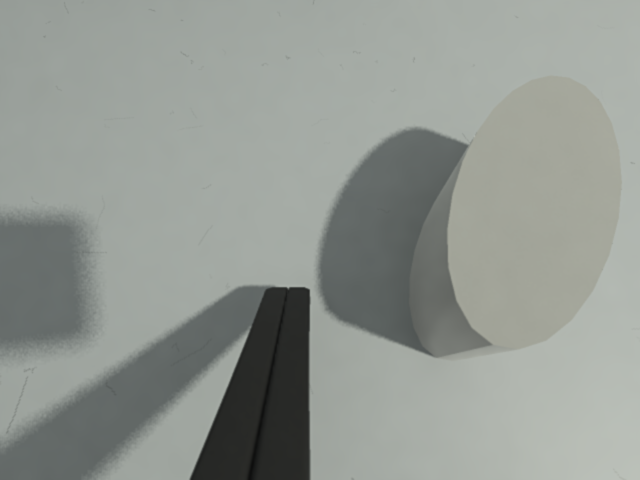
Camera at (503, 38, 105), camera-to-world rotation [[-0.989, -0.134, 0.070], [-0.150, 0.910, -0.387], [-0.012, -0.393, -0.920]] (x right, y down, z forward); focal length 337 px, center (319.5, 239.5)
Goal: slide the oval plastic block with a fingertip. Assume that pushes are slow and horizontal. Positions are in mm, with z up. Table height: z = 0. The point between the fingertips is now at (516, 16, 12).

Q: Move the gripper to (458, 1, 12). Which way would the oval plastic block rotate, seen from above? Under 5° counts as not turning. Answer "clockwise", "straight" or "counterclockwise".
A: counterclockwise
